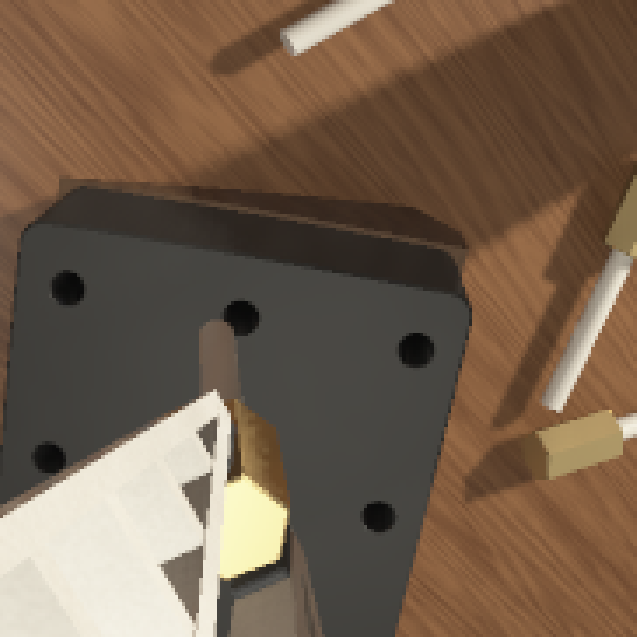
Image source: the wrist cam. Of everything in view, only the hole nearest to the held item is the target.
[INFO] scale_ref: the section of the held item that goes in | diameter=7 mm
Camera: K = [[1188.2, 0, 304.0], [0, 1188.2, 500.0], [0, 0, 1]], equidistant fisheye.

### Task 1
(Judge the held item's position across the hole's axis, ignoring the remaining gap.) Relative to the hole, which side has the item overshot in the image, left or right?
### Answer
Left

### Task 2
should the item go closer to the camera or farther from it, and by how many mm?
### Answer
closer to the camera, 3 mm

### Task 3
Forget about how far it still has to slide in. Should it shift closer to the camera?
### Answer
Yes

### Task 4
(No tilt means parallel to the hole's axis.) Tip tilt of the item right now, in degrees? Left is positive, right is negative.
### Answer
+8.2°

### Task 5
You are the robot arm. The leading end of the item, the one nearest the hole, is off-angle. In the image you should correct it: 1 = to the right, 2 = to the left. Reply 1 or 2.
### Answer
1

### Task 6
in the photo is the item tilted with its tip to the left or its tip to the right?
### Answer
left
